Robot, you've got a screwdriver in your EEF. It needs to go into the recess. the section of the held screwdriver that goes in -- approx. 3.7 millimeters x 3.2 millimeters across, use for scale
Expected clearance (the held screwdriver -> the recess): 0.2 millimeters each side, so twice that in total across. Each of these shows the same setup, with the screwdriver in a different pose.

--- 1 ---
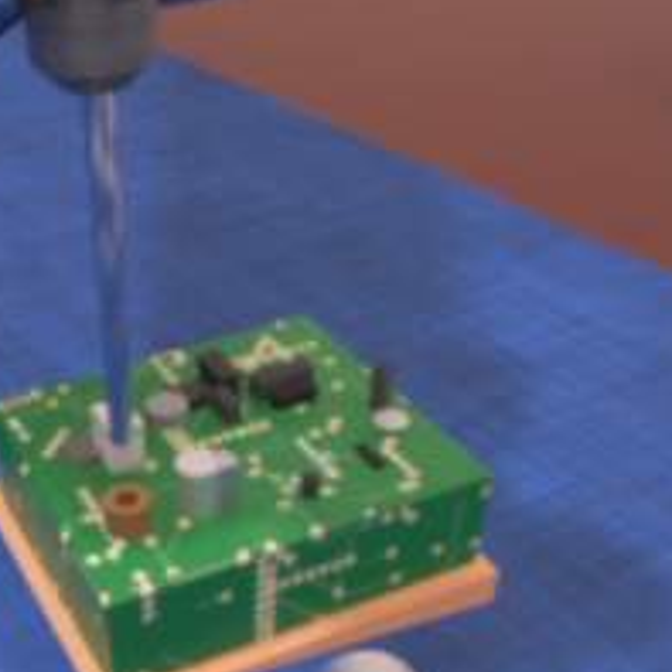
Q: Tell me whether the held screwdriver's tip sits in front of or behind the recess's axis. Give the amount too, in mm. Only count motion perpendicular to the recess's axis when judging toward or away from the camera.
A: 0.0 mm
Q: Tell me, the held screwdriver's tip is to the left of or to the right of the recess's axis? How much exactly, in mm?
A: 0.0 mm
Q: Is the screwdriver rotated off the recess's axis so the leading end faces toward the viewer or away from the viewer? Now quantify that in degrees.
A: 0 degrees
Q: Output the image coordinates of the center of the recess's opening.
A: [126, 498]
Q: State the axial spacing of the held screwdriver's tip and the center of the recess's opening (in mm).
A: 10.6 mm

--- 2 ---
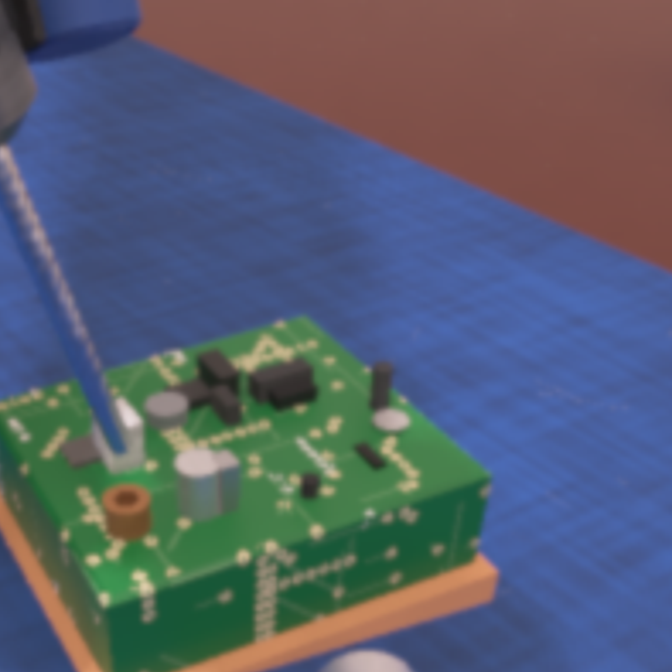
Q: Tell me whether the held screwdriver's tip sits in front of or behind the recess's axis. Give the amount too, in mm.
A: behind, 0.1 mm
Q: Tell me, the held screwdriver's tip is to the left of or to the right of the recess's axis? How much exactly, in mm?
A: left, 0.1 mm
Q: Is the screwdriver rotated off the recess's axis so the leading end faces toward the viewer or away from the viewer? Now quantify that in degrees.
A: away, 6 degrees
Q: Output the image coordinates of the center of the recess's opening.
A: [126, 498]
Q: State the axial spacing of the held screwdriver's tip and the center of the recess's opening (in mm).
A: 9.3 mm

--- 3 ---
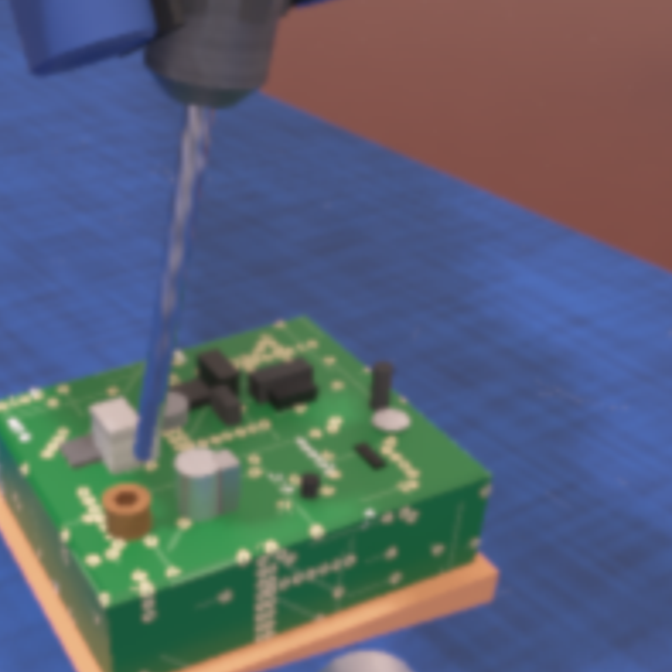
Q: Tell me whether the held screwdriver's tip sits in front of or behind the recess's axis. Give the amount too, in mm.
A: in front, 0.7 mm
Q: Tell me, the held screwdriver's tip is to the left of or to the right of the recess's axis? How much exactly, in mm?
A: right, 3.1 mm
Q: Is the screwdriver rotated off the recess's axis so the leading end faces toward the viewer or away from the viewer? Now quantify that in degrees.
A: toward, 5 degrees
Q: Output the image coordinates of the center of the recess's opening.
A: [126, 498]
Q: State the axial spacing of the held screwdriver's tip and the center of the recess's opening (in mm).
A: 8.0 mm

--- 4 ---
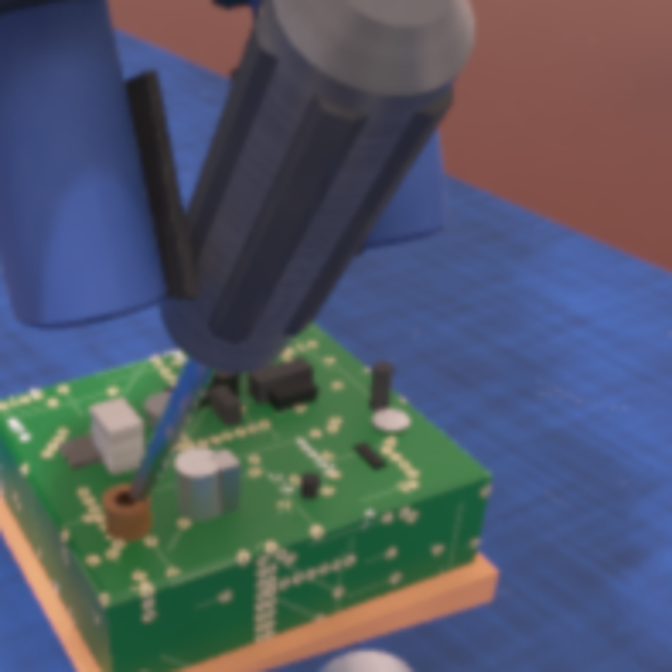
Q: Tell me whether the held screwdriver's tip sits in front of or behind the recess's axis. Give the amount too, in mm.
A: in front, 0.1 mm
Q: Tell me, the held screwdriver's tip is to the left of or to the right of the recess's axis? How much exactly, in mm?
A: right, 2.0 mm
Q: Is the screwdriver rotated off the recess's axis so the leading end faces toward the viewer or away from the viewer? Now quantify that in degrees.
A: away, 31 degrees
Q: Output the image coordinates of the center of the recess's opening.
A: [126, 498]
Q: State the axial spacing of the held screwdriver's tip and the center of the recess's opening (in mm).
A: 1.2 mm

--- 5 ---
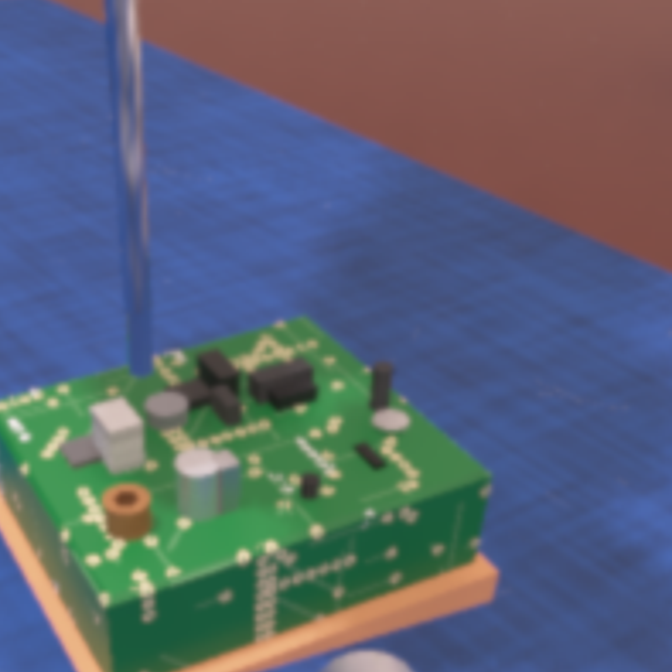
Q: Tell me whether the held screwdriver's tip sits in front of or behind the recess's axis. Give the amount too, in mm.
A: behind, 1.3 mm
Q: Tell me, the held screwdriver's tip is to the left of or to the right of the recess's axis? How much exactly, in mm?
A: right, 3.3 mm
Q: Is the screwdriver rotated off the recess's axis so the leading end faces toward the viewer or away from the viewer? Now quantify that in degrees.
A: 0 degrees
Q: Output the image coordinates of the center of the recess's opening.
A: [126, 498]
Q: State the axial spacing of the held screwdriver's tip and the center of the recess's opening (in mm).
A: 21.1 mm

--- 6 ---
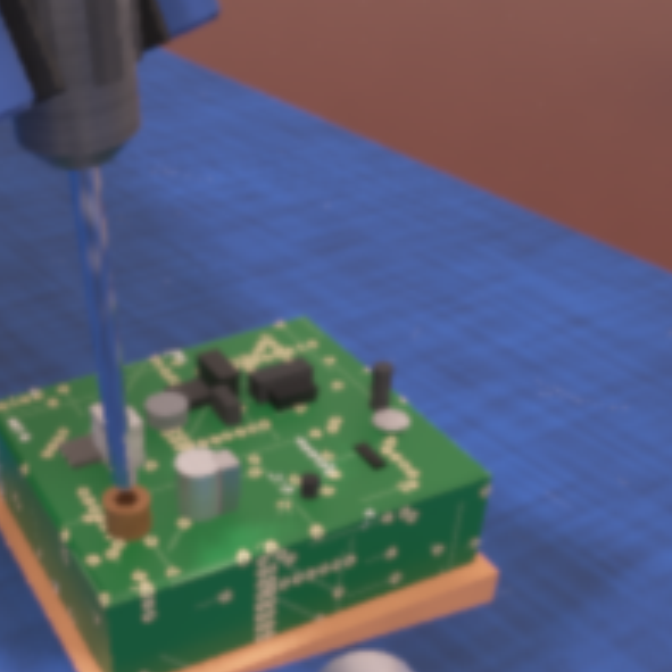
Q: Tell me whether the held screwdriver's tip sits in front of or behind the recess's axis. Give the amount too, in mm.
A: 0.0 mm
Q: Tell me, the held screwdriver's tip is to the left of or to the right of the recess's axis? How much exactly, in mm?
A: left, 0.1 mm
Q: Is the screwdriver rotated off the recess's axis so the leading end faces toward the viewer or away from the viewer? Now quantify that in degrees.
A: away, 1 degree
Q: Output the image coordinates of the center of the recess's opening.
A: [126, 498]
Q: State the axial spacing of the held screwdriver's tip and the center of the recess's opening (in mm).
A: 2.9 mm
